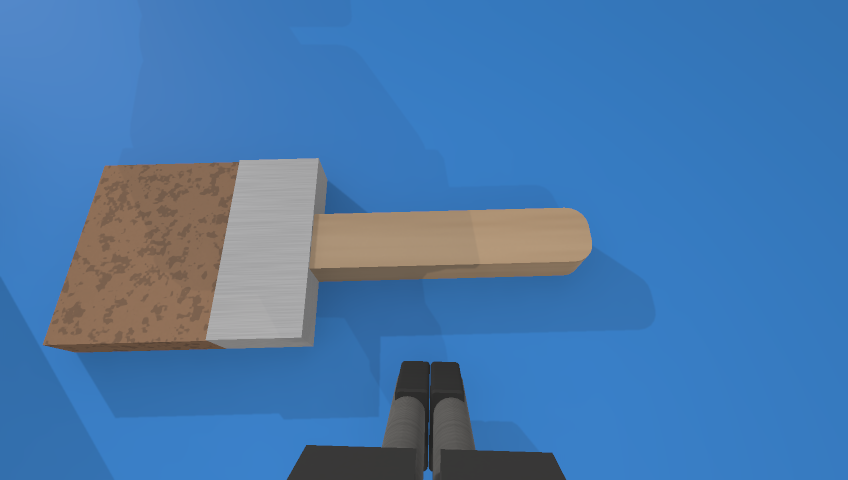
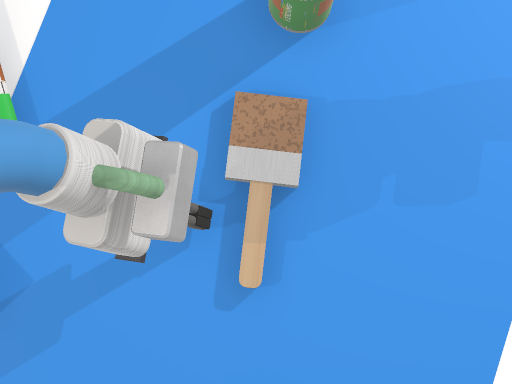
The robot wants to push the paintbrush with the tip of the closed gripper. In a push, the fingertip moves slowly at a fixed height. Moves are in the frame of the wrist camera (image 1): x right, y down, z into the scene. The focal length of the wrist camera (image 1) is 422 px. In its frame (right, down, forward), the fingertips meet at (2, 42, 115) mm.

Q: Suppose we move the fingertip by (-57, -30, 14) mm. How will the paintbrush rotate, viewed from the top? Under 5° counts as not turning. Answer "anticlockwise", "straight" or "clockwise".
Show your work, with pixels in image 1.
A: The push goes from (429, 395) to (241, 279).
In image 1, it goes mostly left.
The center of mass is at (284, 249).
The push's line passes below the center of mass.
Pushing left, below the center of mass, turns it clockwise.
Answer: clockwise

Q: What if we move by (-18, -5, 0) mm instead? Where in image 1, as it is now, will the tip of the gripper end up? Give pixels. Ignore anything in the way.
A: (362, 378)
